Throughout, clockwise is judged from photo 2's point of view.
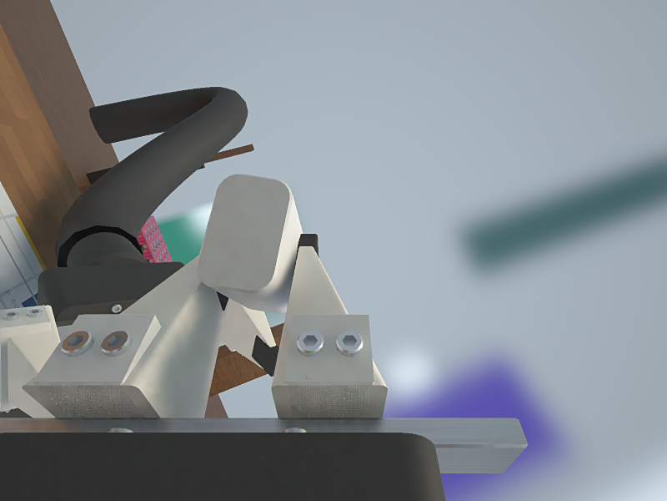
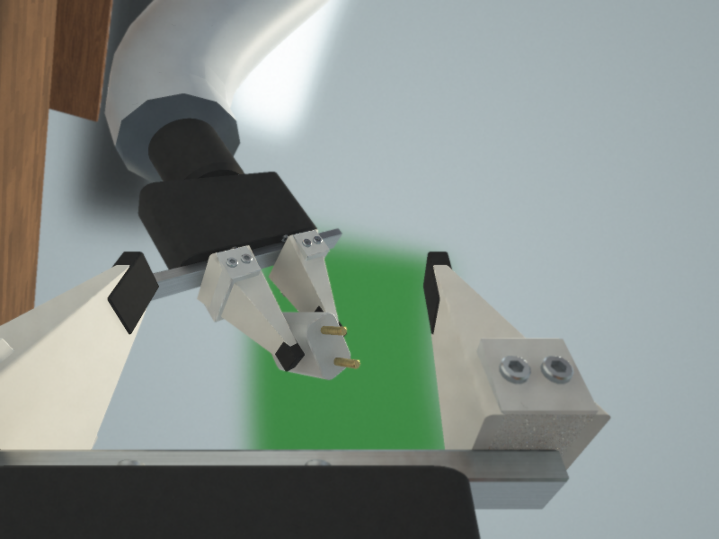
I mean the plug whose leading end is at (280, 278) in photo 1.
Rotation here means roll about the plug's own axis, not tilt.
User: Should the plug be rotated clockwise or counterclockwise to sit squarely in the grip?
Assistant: clockwise

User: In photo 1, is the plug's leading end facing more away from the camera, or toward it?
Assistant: away
